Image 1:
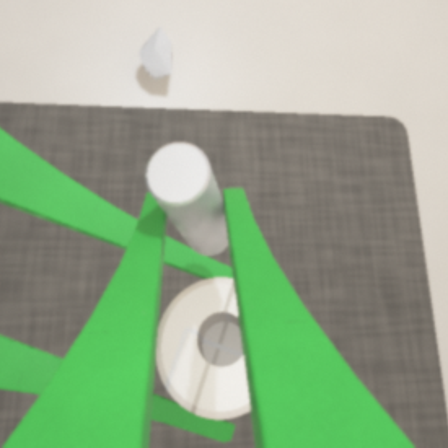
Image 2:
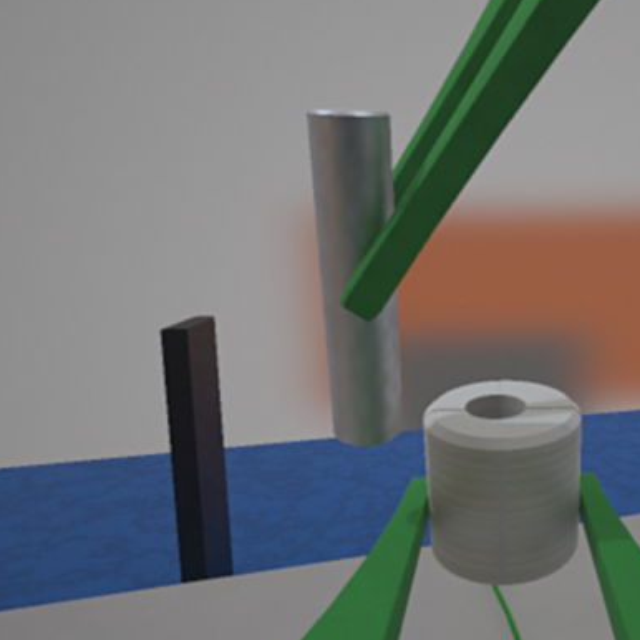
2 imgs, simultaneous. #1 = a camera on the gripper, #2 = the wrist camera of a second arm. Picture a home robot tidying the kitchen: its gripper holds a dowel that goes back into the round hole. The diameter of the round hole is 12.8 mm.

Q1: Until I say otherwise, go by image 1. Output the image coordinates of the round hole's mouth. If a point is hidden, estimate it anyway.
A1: [222, 338]

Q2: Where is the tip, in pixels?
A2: [209, 232]

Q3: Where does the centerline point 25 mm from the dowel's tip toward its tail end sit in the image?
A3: [197, 210]

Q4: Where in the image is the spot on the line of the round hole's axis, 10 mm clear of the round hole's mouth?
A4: [221, 335]

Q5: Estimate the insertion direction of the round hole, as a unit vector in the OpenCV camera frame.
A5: [0.00, 0.46, 0.89]

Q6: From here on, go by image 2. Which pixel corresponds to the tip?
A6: [368, 431]

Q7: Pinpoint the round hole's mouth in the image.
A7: [495, 406]

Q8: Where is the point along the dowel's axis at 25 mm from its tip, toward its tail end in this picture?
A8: [360, 303]

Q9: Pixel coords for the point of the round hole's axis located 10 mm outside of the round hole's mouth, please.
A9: [494, 360]

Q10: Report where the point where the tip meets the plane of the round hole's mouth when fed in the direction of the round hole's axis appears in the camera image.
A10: [368, 434]

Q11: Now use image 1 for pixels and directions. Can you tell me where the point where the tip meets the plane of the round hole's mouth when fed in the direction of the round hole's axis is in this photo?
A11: [209, 232]

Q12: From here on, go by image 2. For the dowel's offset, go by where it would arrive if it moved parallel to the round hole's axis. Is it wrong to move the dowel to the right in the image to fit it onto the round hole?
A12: No

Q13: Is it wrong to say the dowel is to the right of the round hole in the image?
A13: Yes

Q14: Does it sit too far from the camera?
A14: No.

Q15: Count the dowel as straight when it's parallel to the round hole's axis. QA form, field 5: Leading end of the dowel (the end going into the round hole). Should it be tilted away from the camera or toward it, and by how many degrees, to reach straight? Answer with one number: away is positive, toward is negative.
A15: -3°

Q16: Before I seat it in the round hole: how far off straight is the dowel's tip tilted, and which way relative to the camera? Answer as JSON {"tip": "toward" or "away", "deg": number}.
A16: {"tip": "away", "deg": 3}

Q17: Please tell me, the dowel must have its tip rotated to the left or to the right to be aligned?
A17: To the right.

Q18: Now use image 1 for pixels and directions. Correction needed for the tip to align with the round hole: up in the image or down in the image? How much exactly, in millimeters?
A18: 26.3 mm down

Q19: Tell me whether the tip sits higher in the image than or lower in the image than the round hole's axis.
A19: higher
